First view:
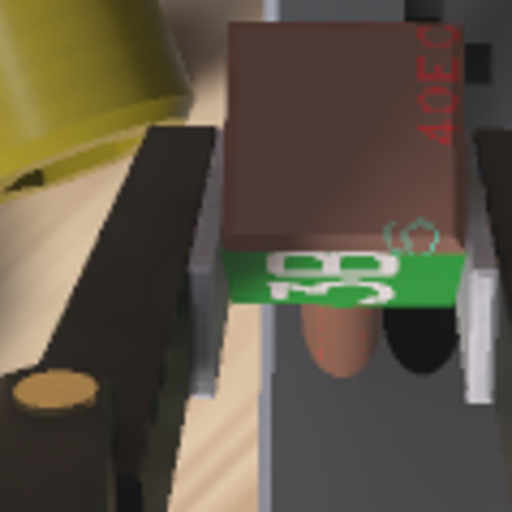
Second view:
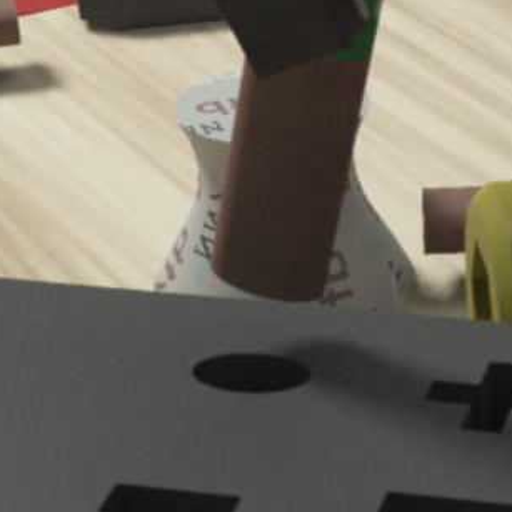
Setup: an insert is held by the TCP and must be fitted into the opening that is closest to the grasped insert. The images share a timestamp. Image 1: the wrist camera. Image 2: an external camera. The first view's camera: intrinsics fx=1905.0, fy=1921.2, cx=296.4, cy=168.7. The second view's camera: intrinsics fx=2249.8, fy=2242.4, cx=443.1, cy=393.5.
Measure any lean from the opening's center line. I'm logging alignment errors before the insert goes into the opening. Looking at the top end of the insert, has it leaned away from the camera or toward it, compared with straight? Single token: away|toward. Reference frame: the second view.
toward

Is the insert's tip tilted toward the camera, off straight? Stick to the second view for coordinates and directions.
No.

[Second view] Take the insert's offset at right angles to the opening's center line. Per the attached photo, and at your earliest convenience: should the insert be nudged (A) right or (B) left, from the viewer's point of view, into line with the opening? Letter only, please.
B

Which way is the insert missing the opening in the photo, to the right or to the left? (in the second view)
It's missing it to the right.

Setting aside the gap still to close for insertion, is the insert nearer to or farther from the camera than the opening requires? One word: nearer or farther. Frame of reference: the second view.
farther

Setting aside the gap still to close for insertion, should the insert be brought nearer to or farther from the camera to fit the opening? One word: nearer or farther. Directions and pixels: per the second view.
nearer

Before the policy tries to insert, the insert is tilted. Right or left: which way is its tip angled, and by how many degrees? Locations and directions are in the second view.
Left, 12 degrees

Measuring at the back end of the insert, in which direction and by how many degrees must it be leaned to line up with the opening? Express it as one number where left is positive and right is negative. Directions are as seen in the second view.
+12°
